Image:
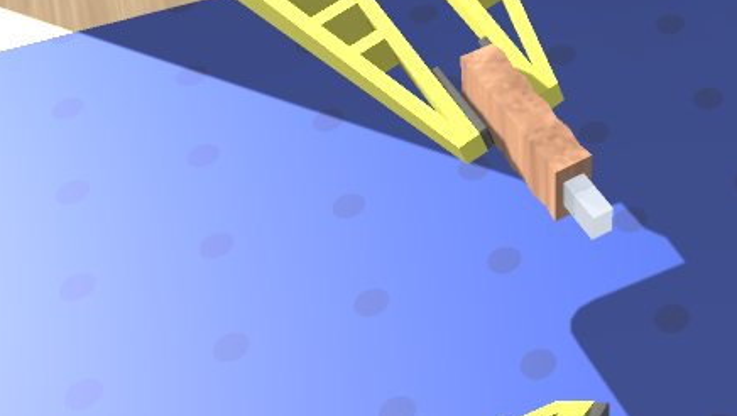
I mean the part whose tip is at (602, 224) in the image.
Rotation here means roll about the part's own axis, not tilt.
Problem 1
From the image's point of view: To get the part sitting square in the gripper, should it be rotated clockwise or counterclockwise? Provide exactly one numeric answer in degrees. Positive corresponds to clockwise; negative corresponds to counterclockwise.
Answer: -15
